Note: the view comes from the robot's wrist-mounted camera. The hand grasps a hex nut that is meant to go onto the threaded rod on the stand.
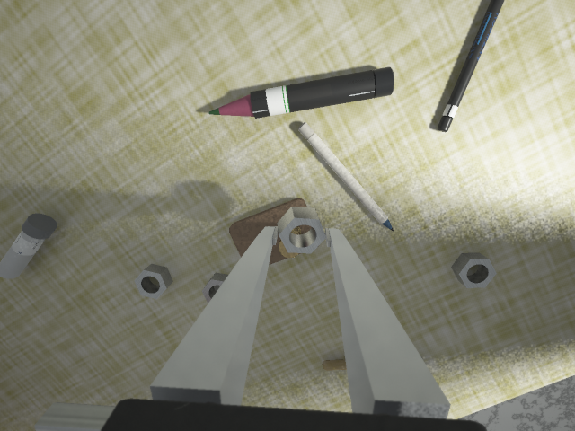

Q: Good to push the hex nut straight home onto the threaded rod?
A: No. Tilt the hex nut's back end 10° to the left and 16° toward the viewer, pivoting on its leading end. Move the hex nut 5.2 mm to the left and 22.4 mm away from the viewer. Then push it straight on.
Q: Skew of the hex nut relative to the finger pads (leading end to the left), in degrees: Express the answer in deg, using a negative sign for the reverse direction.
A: 9
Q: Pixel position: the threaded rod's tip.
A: [289, 248]
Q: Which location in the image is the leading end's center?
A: [299, 224]
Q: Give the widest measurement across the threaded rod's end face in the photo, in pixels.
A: 20
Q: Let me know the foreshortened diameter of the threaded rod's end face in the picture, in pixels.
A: 19
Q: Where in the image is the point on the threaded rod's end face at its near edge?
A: [290, 238]
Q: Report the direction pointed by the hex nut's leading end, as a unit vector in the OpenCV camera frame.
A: [-0.10, -0.53, 0.84]
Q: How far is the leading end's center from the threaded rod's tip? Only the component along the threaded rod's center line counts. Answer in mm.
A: 12.8 mm
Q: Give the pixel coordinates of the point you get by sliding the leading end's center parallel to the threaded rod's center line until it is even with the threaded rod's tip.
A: [300, 218]
